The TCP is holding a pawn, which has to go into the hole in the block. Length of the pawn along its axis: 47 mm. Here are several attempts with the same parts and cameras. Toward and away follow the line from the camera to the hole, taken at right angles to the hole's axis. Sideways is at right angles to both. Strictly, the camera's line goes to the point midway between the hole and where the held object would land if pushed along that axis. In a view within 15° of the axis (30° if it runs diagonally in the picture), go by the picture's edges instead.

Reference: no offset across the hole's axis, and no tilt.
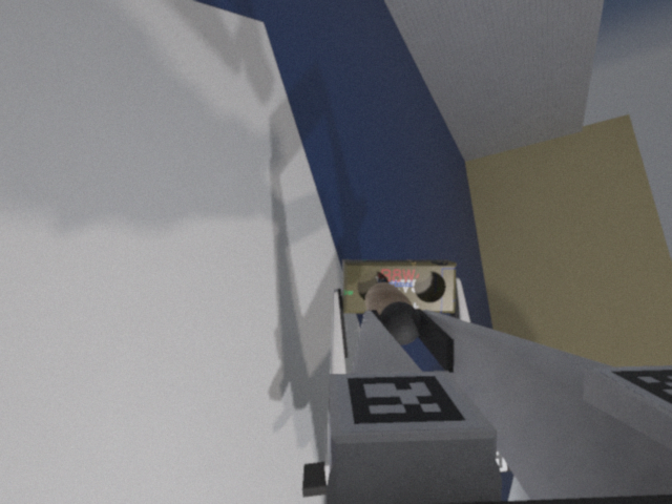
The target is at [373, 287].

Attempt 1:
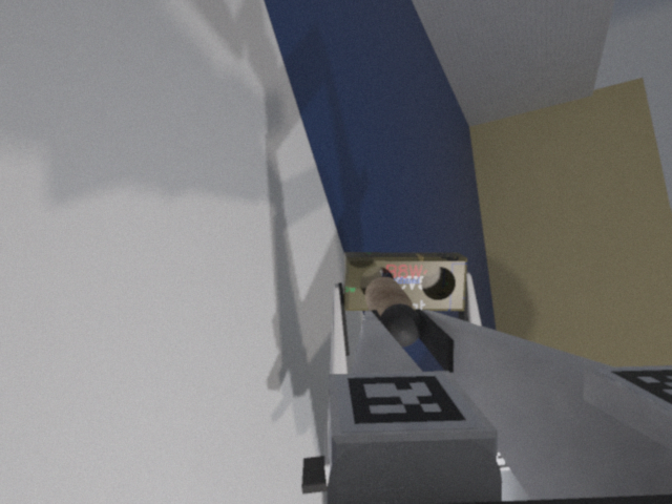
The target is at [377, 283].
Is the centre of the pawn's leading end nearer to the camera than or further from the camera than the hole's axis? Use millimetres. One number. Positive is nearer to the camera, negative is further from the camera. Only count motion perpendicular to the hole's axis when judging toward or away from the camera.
0.1

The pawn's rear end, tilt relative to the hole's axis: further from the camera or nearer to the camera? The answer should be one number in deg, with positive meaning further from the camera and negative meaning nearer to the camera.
0

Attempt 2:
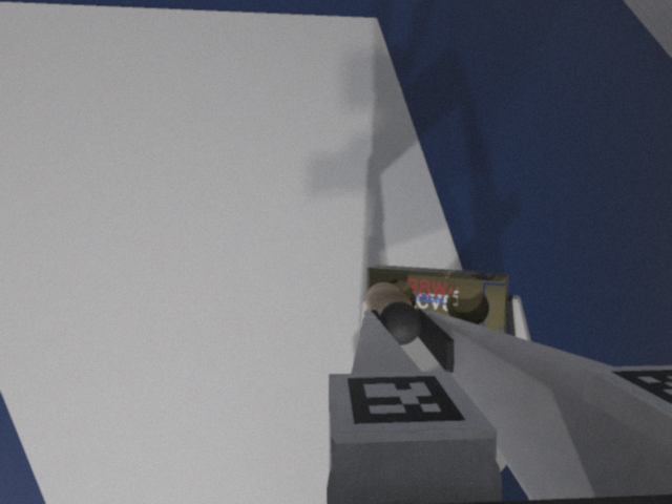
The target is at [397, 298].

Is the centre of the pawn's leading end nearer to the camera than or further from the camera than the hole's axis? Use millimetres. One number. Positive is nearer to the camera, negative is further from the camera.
-4.2

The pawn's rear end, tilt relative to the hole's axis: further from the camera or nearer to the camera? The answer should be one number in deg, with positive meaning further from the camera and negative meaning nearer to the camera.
-26

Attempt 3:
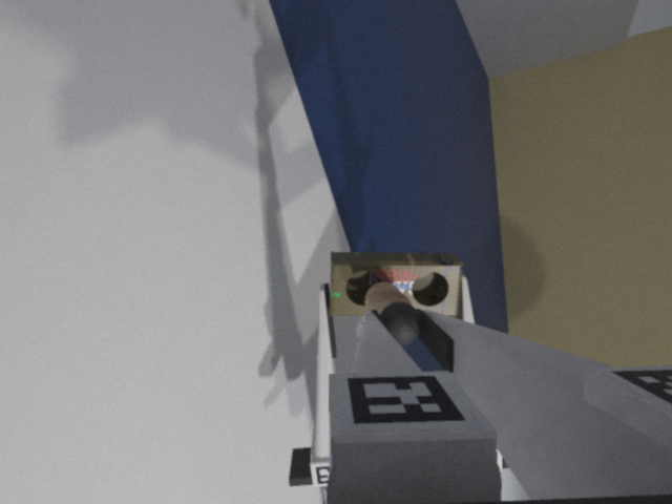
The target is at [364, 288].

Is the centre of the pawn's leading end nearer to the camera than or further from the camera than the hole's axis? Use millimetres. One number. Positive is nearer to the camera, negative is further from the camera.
-4.6

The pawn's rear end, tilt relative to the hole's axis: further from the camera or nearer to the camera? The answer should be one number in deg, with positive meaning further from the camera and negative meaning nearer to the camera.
-11

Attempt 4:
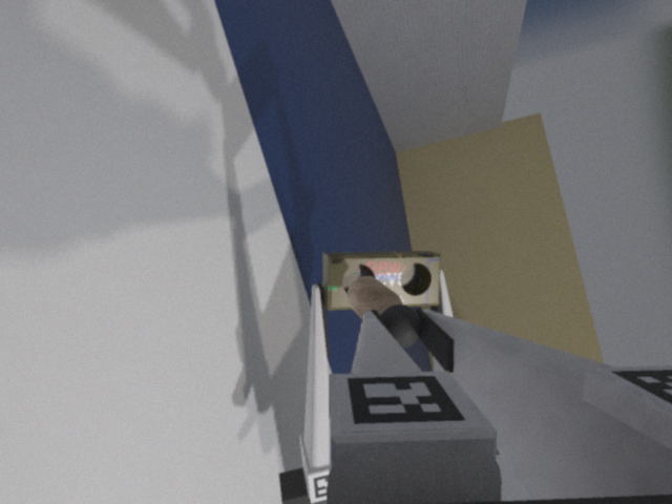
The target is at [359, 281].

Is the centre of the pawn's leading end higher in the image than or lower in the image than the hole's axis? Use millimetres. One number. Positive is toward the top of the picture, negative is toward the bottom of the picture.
-1.2

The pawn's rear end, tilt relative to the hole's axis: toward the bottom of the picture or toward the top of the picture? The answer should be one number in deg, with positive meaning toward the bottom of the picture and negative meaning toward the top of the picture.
5

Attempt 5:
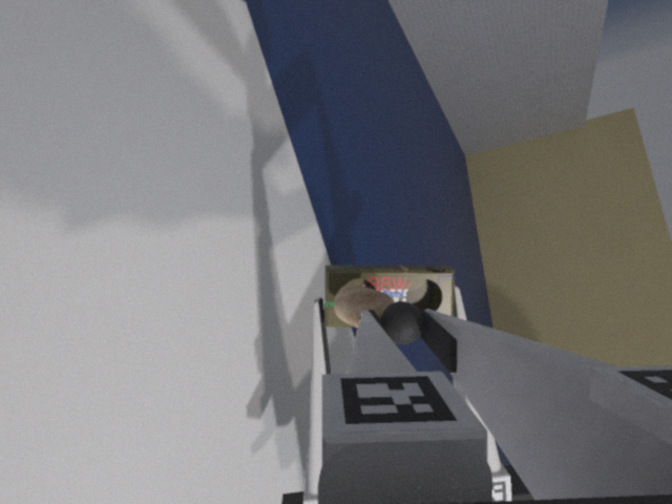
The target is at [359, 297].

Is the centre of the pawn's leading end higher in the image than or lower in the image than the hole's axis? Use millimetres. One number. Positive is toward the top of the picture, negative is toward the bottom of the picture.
-0.2

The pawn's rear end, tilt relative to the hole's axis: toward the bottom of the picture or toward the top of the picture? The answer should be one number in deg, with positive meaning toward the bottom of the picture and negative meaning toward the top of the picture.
-1

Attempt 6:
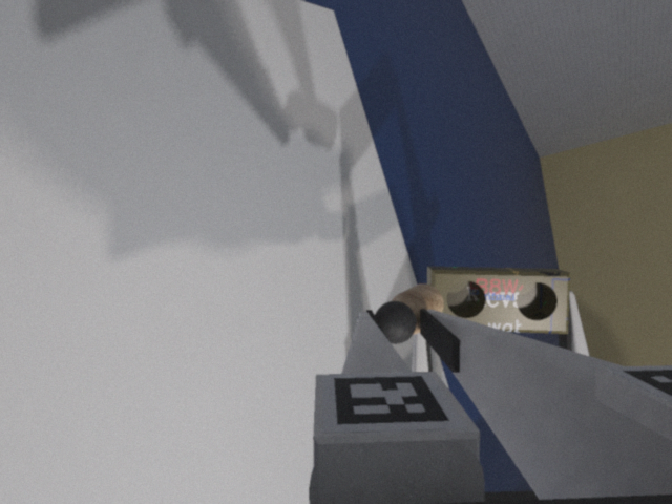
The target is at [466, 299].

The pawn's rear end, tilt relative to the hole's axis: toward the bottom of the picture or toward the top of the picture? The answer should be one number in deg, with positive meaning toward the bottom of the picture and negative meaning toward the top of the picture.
0

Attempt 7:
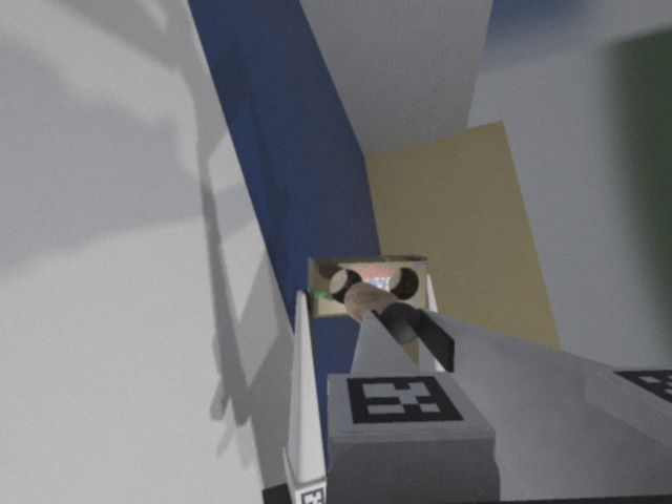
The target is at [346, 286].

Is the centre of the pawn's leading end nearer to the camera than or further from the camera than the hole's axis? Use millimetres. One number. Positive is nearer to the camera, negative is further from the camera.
-2.0

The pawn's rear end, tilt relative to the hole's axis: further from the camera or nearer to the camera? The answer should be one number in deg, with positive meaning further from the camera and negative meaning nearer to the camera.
0
